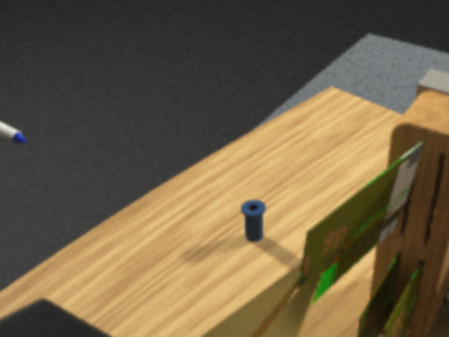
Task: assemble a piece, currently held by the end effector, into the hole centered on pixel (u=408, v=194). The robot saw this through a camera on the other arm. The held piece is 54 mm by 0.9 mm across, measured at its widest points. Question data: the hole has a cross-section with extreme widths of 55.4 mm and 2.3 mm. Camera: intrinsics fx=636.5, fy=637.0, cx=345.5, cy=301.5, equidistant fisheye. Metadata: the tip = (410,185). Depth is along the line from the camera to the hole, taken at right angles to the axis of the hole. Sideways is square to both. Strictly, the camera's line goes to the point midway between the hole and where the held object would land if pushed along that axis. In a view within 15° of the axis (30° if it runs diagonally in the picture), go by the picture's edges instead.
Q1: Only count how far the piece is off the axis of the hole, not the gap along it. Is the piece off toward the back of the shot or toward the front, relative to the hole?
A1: Toward the front
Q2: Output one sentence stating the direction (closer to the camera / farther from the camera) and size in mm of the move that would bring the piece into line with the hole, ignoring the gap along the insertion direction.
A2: Move it 5.9 mm farther from the camera.
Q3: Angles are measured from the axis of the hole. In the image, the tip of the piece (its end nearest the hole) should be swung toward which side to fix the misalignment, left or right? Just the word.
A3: left
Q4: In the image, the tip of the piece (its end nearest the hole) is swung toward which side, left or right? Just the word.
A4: right
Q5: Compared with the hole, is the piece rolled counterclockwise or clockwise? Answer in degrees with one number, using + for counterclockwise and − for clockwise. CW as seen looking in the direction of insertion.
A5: -7
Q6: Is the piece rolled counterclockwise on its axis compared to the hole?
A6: no
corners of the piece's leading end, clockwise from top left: (422,142), (423,143), (398,223), (397,222)
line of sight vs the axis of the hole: 38°
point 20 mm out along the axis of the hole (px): (393,216)
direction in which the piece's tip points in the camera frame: [0.58, -0.56, 0.60]
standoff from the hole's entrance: 0.8 mm
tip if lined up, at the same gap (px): (407,195)
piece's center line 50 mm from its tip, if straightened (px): (371,244)
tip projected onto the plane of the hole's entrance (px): (410,184)
